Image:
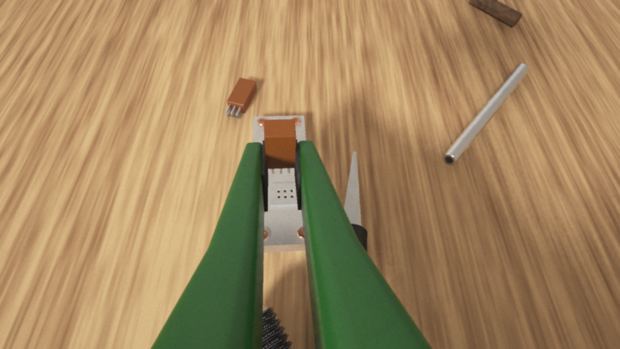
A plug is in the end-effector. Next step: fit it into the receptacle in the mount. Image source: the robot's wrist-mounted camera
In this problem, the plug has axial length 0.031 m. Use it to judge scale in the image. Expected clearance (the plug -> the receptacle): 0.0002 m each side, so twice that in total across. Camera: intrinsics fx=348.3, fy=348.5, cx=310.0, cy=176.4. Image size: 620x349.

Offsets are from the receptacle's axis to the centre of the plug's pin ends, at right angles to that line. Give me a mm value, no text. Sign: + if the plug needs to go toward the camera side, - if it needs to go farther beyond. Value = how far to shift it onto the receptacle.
-6

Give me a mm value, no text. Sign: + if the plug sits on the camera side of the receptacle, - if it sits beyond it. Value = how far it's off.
6

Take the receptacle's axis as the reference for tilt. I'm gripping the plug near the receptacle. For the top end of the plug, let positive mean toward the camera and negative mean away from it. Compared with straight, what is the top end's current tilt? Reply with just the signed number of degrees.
4

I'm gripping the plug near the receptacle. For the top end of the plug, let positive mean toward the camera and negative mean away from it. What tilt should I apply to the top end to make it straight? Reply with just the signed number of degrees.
-4

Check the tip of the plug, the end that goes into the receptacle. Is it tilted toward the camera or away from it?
Away from it

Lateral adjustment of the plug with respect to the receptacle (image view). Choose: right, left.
Right

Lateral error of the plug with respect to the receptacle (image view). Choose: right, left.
Left

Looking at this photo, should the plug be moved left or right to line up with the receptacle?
It should be moved right.
